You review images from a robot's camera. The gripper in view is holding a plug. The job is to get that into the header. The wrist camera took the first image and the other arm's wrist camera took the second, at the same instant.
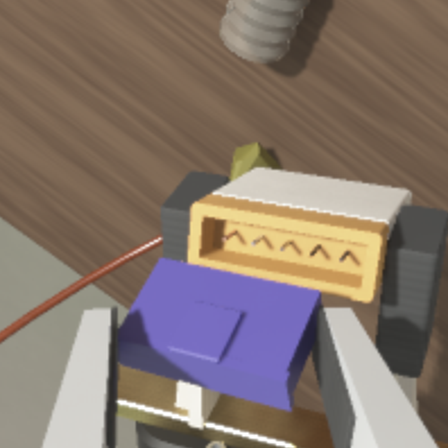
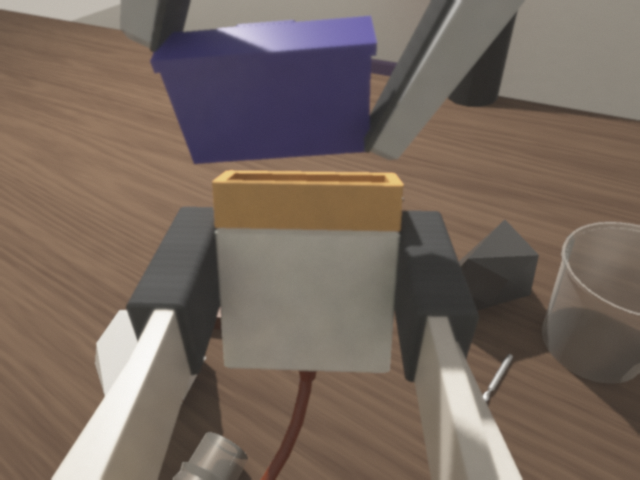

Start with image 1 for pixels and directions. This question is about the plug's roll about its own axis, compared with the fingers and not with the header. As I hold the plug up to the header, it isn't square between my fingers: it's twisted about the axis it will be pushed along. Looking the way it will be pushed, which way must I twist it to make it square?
Clockwise
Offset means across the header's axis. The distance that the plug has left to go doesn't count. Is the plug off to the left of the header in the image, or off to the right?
It's off to the left.
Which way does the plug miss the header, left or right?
left
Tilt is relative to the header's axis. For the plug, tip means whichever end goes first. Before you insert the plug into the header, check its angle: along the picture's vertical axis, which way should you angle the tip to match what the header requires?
Down
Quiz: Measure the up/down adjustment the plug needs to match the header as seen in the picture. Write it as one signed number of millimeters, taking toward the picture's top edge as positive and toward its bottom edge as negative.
+5.7 mm
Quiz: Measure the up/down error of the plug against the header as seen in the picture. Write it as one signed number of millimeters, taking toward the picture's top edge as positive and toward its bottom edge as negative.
-5.7 mm
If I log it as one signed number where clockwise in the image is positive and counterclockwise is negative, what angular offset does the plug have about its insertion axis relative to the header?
-2°
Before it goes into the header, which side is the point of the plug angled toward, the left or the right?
It's angled toward the right.
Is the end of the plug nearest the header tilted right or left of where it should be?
right
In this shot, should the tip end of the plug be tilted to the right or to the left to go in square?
It should be tilted to the left.
